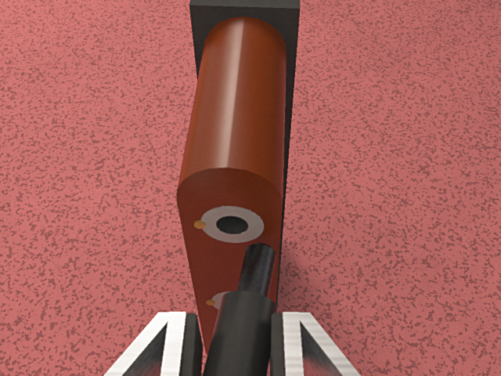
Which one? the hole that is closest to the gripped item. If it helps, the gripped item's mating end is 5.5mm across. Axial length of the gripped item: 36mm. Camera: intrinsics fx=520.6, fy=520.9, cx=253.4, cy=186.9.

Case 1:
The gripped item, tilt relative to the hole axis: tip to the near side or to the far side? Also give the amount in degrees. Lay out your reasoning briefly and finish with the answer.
Tip at [261, 248]
20 mm back along its center line: [238, 357]
If it were straight, that would be at [256, 359]
The difference has a component of 1.1 px to the far side
At about 2.39 px/mm, that's 1.1 / 2.39 = 0.5 mm
Its rear end leans asin(0.5 / 20) = 1° that way, so its tip points to the near side
Answer: Near side, 1°
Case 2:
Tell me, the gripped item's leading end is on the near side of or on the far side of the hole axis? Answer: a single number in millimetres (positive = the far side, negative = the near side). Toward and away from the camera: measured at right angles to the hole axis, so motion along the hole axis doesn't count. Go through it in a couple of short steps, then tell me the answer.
Tip at [261, 248], hole at [232, 225]
Gap along the axis ≈ 2.0 mm
Pushed straight in, it lands at [262, 239]
Its miss has a component of 11.8 px to the far side
Scale that way ≈ 3.14 px/mm
Offset = 11.8 / 3.14 = 3.8 mm
Answer: 3.8
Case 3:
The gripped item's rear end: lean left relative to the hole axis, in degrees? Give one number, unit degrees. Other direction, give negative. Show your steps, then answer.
Tip at [261, 248]
20 mm back along its center line: [238, 357]
If it were straight, that would be at [256, 359]
The difference has a component of 17.6 px left
At about 6.46 px/mm, that's 17.6 / 6.46 = 2.7 mm
Its rear end leans asin(2.7 / 20) = 8° that way, so its tip points right
Answer: 8
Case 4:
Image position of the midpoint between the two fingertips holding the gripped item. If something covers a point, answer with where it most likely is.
[235, 329]
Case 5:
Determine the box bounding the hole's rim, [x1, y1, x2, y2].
[216, 215, 248, 234]
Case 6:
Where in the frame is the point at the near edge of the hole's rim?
[232, 215]
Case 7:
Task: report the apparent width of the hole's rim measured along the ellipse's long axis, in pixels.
33 px
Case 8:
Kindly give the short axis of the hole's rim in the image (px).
18 px
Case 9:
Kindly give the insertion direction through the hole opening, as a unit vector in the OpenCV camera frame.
[0.06, -0.78, 0.63]
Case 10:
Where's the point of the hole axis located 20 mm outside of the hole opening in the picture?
[221, 334]
